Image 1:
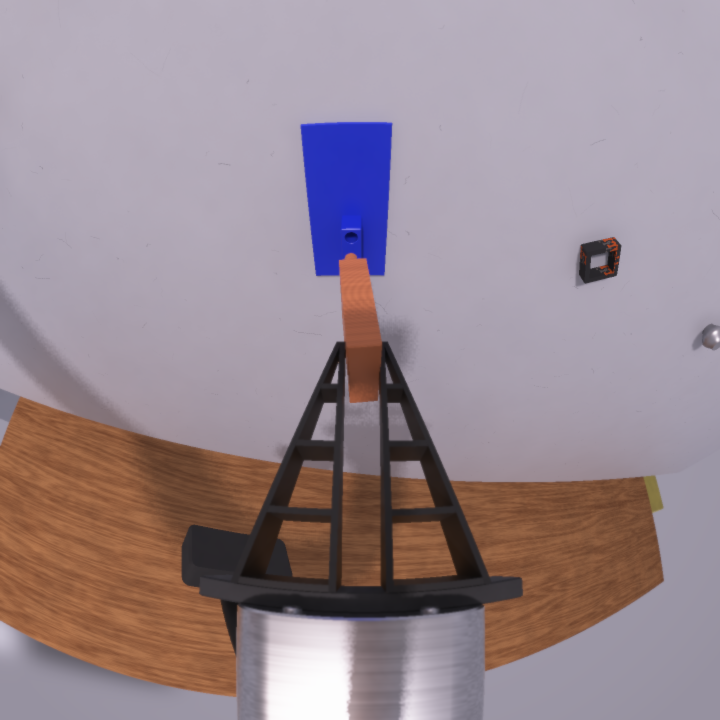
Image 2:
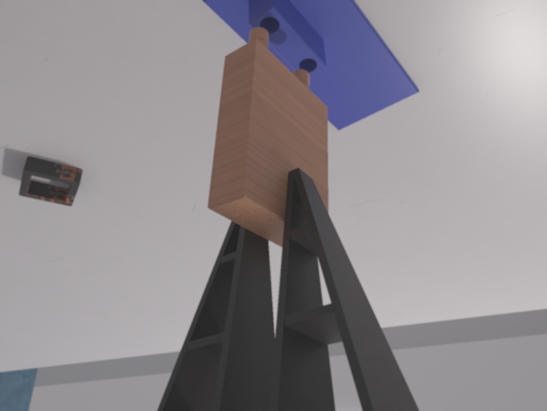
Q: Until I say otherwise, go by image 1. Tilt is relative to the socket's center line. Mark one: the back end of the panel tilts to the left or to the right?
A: right
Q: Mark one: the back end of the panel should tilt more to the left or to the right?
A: left
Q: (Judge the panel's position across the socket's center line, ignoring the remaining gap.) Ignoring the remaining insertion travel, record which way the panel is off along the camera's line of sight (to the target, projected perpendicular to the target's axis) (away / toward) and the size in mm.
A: Away, 5 mm
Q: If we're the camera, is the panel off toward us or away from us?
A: away from us
